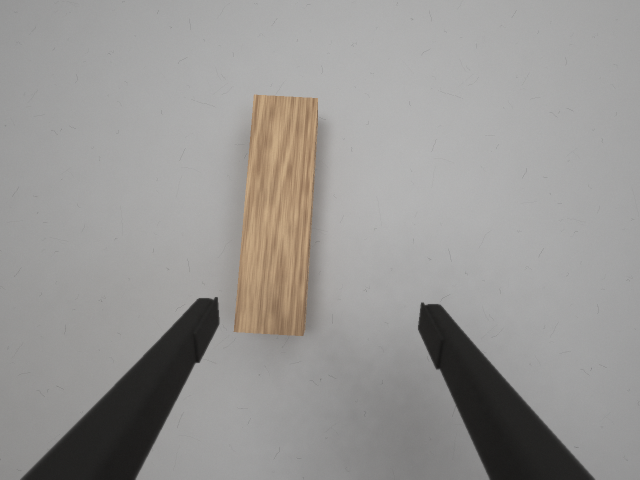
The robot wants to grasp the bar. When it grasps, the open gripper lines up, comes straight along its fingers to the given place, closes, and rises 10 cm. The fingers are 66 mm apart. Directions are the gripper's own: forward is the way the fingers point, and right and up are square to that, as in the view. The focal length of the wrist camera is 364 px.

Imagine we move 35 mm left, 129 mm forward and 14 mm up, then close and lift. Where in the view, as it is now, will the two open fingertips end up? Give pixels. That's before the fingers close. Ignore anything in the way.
(217, 193) and (318, 196)

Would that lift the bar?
Yes.
